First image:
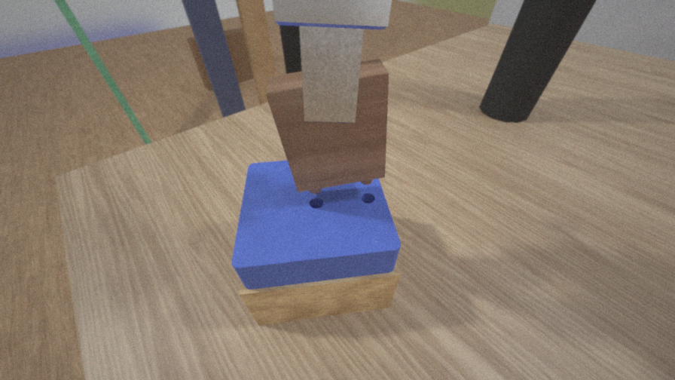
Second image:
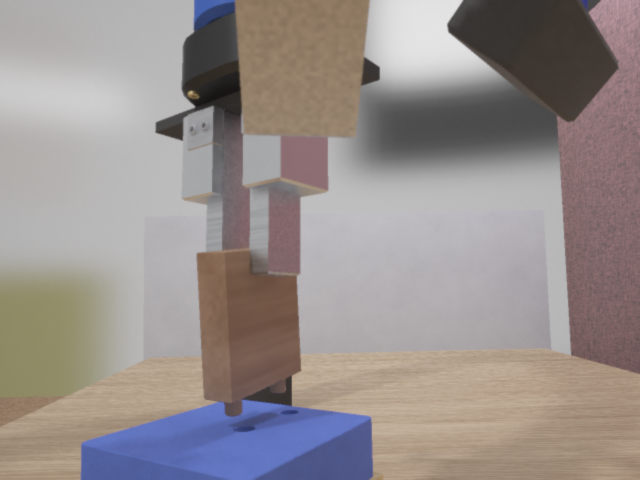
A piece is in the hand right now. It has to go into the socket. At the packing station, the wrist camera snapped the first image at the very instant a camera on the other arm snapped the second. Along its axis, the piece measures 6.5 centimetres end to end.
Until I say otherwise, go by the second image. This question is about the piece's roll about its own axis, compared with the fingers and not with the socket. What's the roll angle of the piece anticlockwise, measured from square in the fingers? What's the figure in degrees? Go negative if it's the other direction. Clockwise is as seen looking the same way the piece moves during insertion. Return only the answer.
+7

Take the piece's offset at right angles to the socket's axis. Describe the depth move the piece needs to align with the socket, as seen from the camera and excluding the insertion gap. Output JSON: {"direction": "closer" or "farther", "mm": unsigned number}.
{"direction": "closer", "mm": 3.4}

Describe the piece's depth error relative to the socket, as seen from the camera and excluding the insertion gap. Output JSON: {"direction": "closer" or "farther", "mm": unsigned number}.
{"direction": "farther", "mm": 3.4}

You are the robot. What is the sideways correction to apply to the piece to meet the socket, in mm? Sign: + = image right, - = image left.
+4.5 mm

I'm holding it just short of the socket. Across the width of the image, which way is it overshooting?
To the left.

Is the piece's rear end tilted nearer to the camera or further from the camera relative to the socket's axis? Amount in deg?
nearer, 6°

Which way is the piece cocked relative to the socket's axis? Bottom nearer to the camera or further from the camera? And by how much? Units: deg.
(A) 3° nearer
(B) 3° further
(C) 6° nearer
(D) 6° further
D

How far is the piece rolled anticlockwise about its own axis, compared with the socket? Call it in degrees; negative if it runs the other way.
+1

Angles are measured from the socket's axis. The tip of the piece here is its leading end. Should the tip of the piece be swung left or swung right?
It should be swung left.

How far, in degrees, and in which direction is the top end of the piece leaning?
2° to the left
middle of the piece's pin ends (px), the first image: (341, 185)
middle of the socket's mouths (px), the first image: (342, 200)
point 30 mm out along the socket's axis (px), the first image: (342, 159)
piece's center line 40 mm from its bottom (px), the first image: (332, 127)
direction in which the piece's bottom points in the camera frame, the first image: [0.10, 0.66, 0.74]
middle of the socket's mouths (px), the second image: (268, 420)
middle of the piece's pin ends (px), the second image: (257, 402)
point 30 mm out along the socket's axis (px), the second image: (267, 346)
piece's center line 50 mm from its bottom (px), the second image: (251, 284)
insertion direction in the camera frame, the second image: [0.02, 1.00, -0.08]
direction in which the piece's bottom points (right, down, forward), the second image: [0.05, 1.00, 0.02]
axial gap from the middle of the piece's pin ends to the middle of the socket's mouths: 6.6 mm
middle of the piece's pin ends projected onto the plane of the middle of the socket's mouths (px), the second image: (257, 418)
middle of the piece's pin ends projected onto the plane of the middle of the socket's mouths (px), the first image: (341, 193)

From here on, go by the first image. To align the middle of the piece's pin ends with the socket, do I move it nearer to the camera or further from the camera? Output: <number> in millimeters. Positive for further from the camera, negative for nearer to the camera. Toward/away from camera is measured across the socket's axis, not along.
-5.6

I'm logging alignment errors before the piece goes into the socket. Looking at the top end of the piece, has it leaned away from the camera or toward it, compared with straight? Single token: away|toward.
toward

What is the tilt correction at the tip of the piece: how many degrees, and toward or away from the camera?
3° toward the camera
